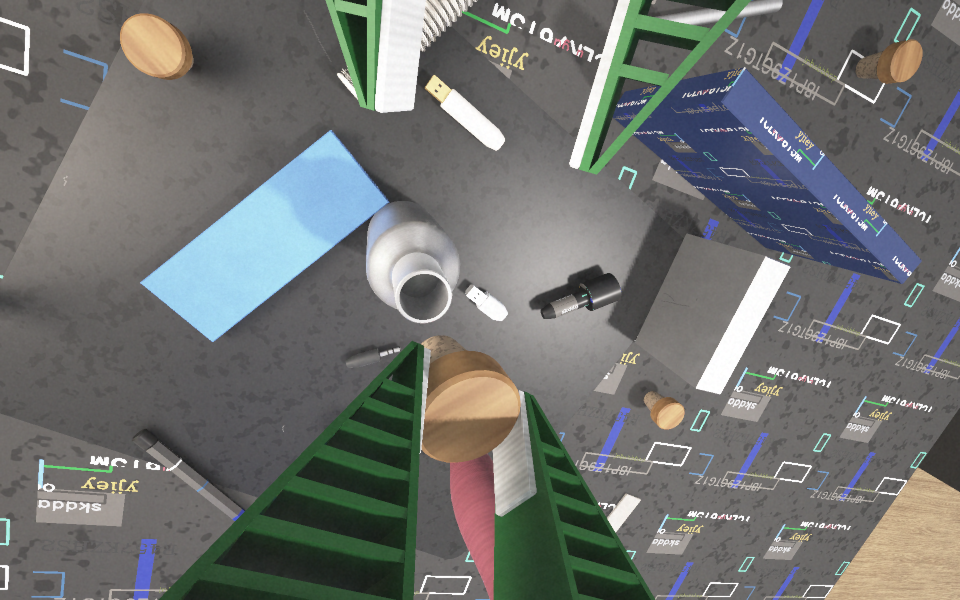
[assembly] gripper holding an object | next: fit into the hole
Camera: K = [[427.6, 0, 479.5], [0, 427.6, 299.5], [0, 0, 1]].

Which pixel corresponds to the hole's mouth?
(424, 297)
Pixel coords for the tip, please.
(437, 356)
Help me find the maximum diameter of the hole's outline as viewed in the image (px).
49
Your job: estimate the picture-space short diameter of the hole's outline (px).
46
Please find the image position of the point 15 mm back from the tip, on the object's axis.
(454, 389)
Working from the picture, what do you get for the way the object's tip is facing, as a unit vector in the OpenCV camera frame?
[-0.35, -0.40, 0.85]
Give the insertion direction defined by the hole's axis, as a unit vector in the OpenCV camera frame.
[-0.23, -0.33, 0.91]
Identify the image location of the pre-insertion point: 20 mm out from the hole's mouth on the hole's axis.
(431, 317)
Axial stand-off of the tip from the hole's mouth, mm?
48.2 mm
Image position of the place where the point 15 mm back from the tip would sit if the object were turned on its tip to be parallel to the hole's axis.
(446, 386)
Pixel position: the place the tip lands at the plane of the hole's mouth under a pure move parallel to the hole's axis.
(419, 297)
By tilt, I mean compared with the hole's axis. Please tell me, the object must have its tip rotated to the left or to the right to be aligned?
To the right.
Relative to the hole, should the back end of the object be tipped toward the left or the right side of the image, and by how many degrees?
Toward the left side, 6 degrees
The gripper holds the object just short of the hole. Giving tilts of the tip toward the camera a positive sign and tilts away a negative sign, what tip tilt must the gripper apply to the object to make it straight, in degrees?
-6°
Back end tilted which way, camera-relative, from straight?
Away from the camera.
